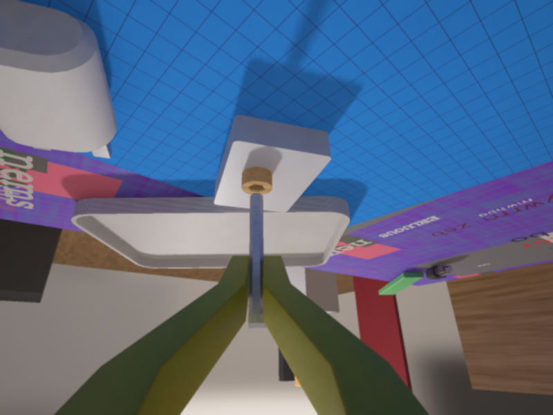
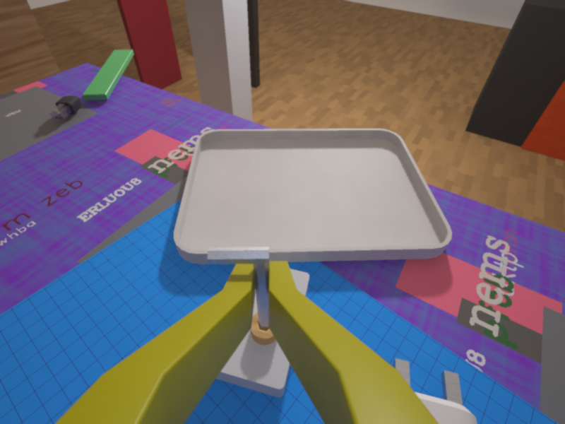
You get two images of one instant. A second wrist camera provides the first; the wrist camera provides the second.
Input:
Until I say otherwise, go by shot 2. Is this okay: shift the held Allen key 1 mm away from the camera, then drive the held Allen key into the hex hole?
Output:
No. Twist the held Allen key 16° clockwise, as seen from its back end. Then make that move, and slide it straight in.
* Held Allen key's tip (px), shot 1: (256, 195)
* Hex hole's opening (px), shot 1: (256, 188)
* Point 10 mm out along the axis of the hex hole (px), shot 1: (256, 208)
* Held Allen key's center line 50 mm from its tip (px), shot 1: (256, 310)
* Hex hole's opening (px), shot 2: (264, 324)
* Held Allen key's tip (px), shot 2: (264, 321)
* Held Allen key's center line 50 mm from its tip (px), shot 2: (260, 260)
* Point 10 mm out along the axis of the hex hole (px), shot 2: (264, 314)
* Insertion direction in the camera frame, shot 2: [-0.02, 0.71, 0.71]
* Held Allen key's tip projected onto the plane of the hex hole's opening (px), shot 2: (264, 325)
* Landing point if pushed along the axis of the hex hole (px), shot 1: (256, 187)
